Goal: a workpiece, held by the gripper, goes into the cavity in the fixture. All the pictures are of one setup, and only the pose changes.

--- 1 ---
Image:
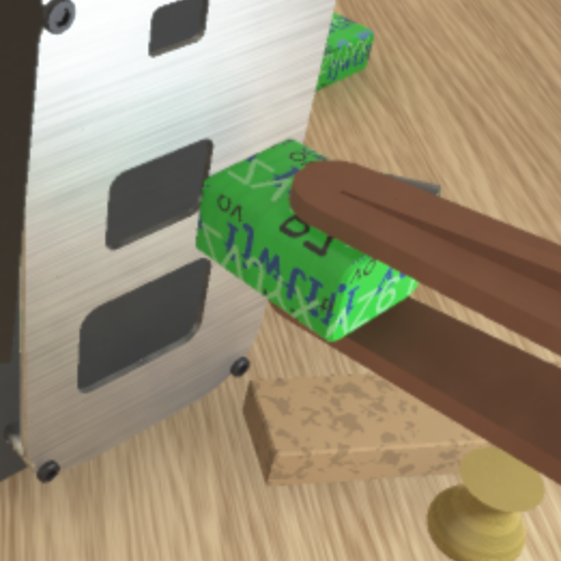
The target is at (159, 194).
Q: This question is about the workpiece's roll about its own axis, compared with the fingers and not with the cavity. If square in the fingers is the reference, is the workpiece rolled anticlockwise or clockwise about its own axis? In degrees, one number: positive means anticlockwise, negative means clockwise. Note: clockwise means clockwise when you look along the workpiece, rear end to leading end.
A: 0
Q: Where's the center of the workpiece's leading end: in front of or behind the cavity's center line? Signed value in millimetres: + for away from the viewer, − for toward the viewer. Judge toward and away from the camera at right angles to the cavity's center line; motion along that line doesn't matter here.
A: +8.5
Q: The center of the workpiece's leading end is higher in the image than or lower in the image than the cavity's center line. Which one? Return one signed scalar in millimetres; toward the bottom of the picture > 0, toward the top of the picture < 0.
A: -9.0
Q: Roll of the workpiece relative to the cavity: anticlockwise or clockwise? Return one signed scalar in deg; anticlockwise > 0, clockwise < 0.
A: 0
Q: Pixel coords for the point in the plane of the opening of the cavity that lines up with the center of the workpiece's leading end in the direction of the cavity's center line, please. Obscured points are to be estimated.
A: (211, 170)

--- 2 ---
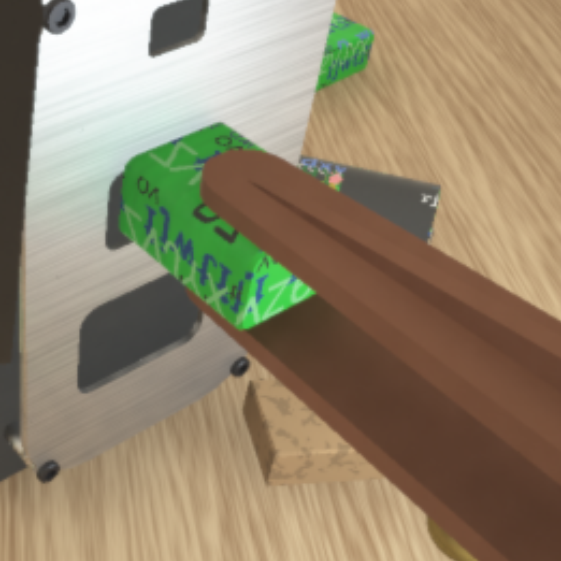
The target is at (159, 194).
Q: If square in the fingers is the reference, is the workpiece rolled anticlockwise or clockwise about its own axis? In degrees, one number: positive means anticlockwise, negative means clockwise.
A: 0
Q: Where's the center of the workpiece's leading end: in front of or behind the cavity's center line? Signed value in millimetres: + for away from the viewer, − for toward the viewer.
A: -1.9
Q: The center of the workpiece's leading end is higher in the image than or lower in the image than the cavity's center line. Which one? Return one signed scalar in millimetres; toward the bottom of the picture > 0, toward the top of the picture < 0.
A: -3.8
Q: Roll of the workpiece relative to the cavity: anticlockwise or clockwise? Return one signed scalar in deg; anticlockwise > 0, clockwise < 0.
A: 0
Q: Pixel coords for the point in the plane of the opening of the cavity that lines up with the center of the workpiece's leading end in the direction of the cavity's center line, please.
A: (167, 174)

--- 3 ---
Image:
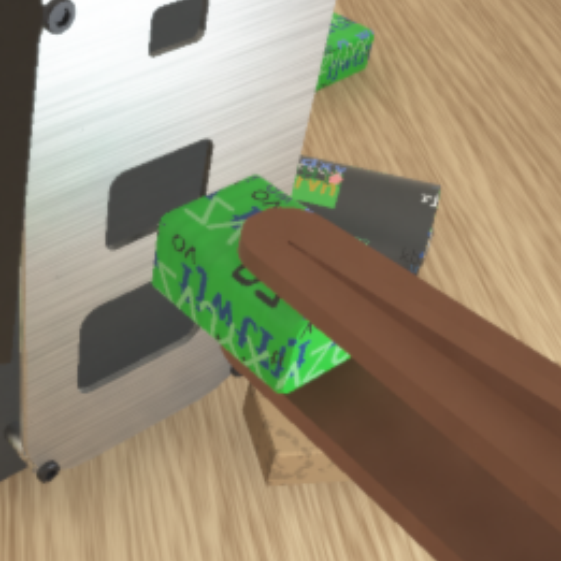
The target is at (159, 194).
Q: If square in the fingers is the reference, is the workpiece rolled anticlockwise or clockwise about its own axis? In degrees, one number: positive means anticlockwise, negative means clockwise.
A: 0
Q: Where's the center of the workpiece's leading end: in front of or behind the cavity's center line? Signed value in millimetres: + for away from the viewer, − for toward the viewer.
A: 0.0
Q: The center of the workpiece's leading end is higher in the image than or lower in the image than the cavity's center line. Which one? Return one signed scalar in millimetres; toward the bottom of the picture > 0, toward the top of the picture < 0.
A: 0.0
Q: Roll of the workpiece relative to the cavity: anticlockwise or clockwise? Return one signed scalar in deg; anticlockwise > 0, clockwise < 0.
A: 0
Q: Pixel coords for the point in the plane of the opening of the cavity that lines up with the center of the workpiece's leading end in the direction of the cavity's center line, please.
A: (159, 194)

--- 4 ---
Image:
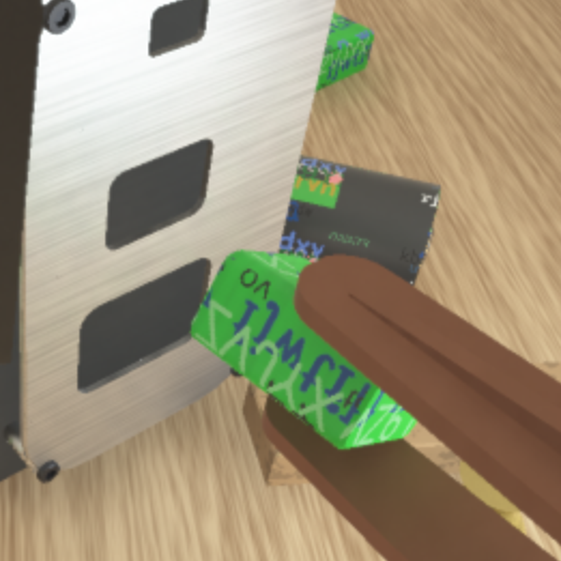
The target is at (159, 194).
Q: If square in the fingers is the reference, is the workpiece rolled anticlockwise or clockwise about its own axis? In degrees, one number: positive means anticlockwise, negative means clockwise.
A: -29
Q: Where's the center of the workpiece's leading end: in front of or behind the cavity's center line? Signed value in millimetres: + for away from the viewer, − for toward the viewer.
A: +2.0
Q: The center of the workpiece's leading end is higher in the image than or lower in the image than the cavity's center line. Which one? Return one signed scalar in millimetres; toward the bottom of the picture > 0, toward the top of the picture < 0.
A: +4.2
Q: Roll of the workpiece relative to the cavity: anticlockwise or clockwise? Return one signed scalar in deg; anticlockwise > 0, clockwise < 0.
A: -29
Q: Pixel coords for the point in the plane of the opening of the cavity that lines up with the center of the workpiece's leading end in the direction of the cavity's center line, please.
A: (149, 217)

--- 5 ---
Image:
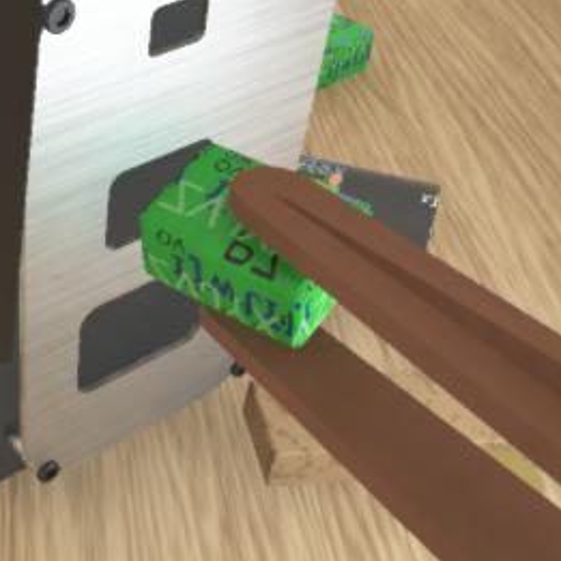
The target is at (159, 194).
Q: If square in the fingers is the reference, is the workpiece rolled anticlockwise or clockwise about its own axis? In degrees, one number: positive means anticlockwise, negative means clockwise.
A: +18
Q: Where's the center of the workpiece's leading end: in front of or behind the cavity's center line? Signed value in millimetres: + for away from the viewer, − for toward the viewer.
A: +2.8
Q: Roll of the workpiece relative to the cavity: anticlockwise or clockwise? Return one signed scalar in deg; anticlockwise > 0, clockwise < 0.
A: +13
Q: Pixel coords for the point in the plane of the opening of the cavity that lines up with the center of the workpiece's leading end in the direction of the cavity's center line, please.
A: (167, 199)

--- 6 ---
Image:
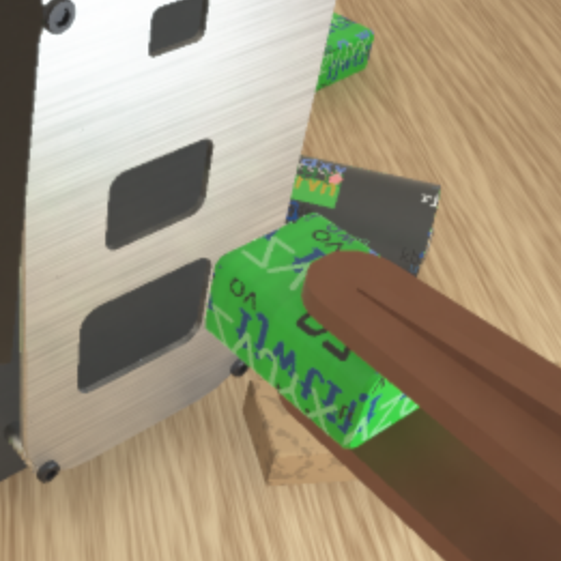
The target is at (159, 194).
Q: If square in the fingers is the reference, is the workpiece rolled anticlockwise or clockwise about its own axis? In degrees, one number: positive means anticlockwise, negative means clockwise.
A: 0
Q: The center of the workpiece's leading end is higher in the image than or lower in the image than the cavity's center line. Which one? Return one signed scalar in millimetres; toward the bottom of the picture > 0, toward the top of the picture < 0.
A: -0.3
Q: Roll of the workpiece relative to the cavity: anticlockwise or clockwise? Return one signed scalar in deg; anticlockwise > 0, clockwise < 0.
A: 0
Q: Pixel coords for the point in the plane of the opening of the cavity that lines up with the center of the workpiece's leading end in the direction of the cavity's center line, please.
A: (160, 193)
